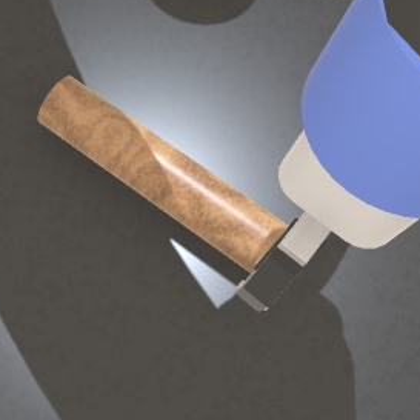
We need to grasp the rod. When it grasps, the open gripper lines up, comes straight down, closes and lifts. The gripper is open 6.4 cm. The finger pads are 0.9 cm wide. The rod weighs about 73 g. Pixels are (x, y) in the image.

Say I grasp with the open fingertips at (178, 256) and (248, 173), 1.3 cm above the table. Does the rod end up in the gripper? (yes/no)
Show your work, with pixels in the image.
Way in: clear.
The fingers overlap it by 1.9 cm from their tips.
Width at the pads: 3.2 cm
Once gripped, the pads press on it head-on.
Weight: about 73 g
Center of mass: (158, 171), 3.8 cm horizontally from the middle of where it's gripped
The pads can hold that.
Answer: yes
